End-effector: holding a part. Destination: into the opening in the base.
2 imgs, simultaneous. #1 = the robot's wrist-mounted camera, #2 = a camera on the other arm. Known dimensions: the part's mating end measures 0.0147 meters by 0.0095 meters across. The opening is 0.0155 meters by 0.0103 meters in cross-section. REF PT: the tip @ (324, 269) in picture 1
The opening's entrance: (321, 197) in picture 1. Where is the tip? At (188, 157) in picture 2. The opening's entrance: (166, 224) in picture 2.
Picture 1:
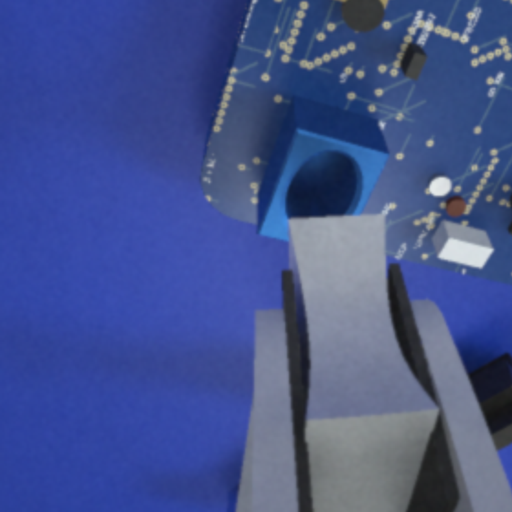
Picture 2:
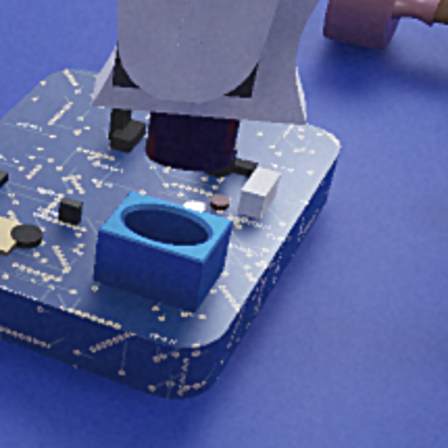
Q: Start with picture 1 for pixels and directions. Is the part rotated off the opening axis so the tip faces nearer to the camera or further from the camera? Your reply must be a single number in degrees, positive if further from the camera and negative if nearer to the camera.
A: -1
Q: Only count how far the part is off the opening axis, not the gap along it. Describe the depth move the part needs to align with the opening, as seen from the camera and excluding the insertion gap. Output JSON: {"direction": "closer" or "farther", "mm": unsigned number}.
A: {"direction": "closer", "mm": 1.8}
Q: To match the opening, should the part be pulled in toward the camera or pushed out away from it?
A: Pulled in
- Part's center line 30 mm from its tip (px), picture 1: (351, 463)
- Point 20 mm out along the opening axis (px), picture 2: (181, 125)
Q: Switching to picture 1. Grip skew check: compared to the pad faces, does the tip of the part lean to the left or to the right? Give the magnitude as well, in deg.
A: 0°
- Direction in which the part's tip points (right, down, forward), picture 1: [-0.02, -0.58, 0.81]
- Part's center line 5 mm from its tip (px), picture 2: (192, 131)
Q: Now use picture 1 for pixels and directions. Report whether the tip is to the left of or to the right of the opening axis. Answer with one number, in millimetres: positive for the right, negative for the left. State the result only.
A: -0.9
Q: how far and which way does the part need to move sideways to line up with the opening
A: 0.9 mm right
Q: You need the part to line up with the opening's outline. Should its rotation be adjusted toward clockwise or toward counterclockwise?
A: It should be adjusted toward clockwise.
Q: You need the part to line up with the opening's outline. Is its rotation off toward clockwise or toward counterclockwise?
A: It's off toward counterclockwise.
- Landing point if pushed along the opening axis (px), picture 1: (316, 207)
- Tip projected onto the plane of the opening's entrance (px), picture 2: (176, 227)
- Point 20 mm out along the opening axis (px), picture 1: (332, 287)
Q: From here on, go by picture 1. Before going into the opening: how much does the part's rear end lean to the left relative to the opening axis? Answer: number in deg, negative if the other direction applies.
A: -1
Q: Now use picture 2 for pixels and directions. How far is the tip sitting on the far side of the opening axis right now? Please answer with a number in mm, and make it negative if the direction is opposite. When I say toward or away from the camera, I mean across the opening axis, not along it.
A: -0.6
